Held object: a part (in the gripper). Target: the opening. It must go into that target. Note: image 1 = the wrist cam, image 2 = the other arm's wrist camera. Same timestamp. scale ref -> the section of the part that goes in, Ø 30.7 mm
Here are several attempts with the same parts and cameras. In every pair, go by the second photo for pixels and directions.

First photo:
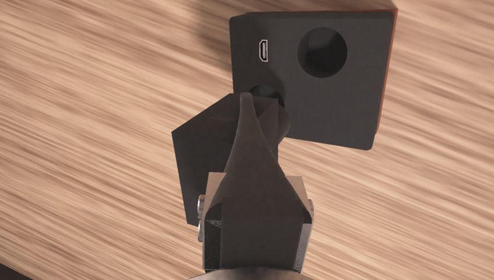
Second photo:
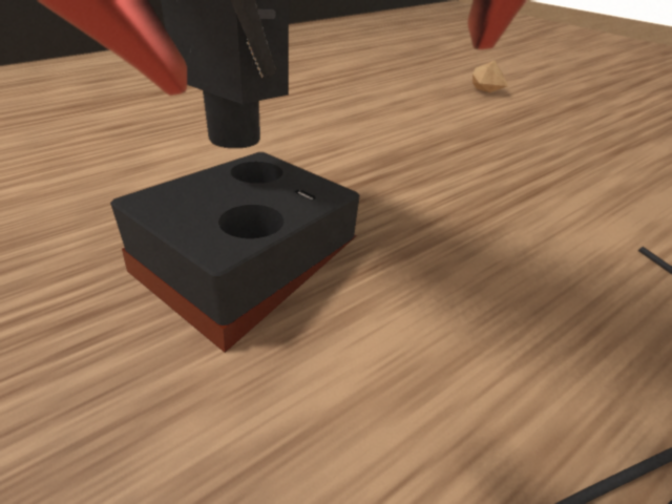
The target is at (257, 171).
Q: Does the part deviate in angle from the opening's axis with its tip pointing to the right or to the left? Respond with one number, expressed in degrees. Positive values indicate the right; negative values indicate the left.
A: 0

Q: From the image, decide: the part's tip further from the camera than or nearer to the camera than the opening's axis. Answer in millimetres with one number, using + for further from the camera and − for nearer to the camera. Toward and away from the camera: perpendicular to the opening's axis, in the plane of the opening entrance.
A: -10

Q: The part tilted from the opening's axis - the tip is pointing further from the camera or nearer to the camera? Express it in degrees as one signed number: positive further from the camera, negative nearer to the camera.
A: 0

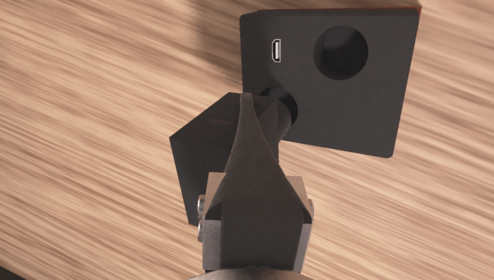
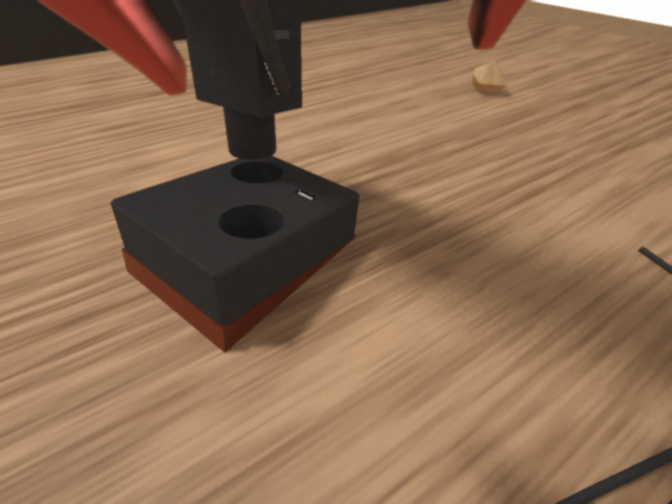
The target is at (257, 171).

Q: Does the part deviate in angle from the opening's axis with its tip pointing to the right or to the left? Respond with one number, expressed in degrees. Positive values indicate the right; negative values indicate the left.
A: +2

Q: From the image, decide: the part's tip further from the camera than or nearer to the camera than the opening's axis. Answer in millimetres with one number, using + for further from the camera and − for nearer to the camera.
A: -2

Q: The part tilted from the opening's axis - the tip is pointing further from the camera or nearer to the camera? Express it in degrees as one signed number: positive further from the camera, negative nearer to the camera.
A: -3
